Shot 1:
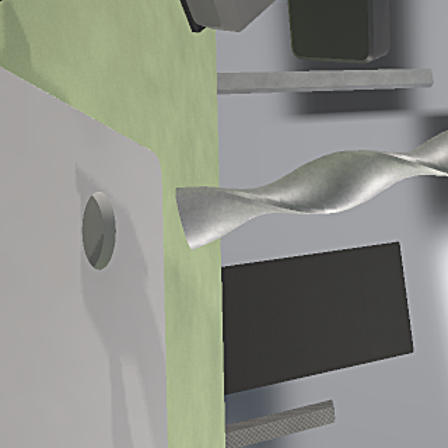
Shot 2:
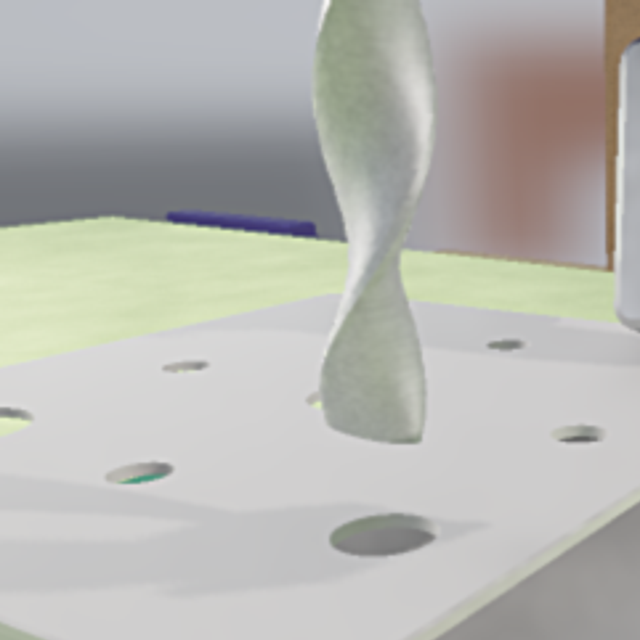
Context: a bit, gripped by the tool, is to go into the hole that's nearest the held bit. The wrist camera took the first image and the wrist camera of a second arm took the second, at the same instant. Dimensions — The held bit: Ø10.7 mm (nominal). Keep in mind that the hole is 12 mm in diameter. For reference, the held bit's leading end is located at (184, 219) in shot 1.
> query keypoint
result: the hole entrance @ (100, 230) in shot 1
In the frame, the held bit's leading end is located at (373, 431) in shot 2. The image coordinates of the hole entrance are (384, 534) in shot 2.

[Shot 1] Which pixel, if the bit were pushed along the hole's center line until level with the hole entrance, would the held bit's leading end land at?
(100, 228)

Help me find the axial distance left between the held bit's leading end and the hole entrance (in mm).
11.6 mm

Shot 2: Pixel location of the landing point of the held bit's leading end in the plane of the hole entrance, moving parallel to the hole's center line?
(386, 534)

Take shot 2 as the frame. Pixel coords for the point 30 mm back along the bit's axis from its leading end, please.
(375, 107)

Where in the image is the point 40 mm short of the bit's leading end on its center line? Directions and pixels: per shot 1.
(416, 162)

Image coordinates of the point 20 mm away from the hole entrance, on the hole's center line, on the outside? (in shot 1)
(240, 214)

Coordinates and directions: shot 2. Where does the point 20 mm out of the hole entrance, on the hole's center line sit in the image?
(361, 349)

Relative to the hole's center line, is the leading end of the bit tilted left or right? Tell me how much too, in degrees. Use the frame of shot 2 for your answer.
Left, 7°

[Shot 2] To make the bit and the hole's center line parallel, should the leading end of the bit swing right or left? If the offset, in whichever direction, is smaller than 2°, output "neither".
Right

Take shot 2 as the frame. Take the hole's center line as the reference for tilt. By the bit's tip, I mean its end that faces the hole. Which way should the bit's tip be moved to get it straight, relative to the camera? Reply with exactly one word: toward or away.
toward

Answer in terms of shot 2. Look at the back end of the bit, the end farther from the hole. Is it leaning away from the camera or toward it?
Toward it
